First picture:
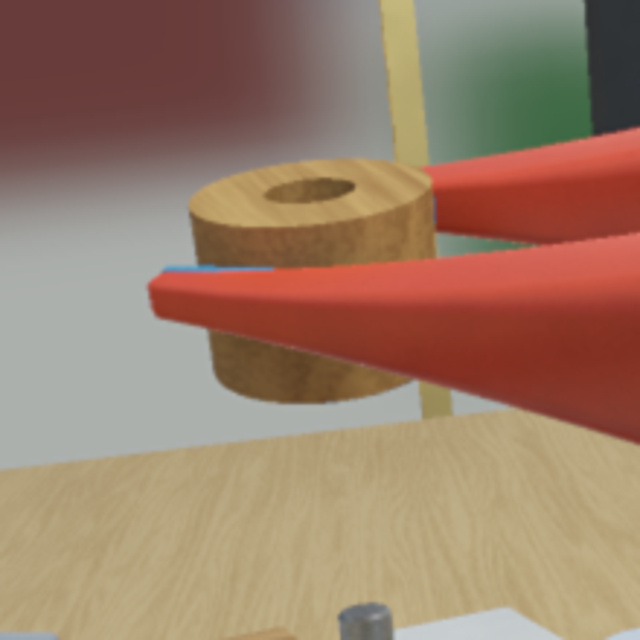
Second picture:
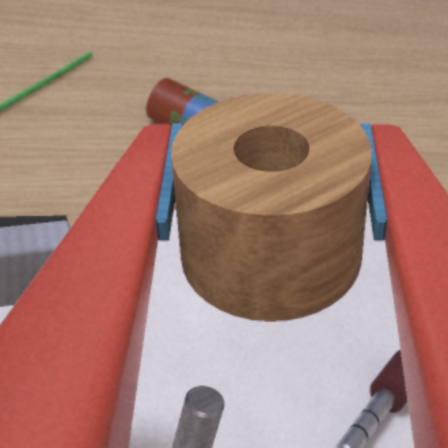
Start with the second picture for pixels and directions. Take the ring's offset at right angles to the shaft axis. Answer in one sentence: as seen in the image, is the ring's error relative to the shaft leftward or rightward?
Its error is rightward.
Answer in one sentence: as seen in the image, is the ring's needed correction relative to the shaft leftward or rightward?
Its needed correction is leftward.
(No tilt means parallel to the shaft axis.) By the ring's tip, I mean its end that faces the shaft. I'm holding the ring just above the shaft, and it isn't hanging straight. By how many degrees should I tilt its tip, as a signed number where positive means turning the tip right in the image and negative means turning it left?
-12°
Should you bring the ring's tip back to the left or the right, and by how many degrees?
The left, 12°
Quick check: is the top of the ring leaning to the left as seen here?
Yes.
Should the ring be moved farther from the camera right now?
No
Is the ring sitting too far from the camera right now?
Yes
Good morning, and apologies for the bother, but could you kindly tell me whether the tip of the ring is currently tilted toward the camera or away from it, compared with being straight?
Away
